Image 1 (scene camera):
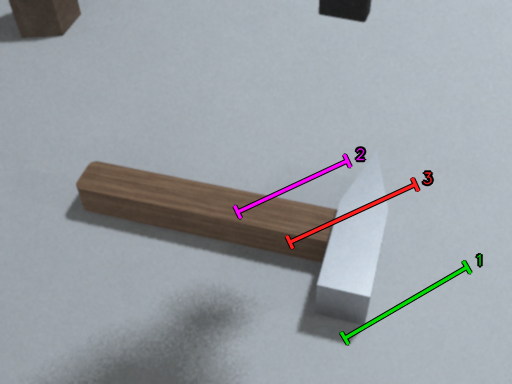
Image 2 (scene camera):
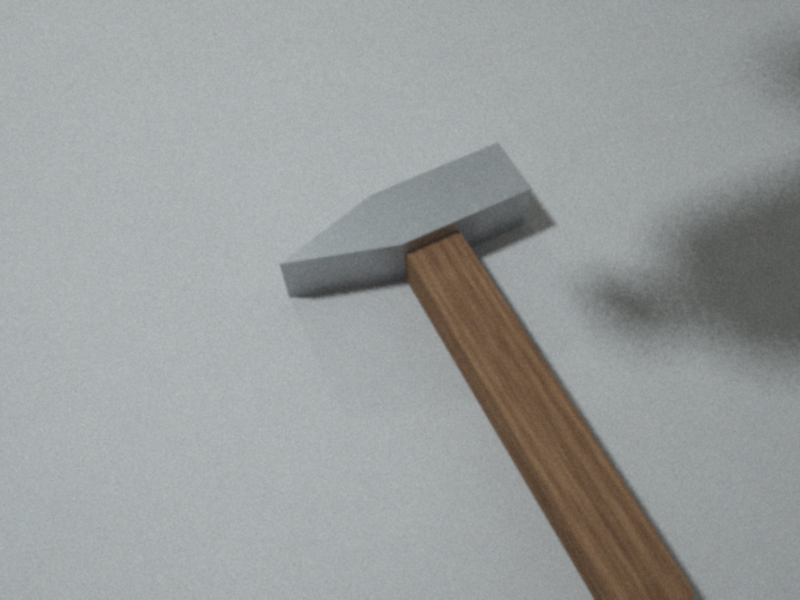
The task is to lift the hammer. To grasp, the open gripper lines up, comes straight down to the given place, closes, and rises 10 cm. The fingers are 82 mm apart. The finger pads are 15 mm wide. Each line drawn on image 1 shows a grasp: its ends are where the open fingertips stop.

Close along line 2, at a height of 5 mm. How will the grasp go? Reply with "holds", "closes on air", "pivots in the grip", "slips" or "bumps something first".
bumps something first
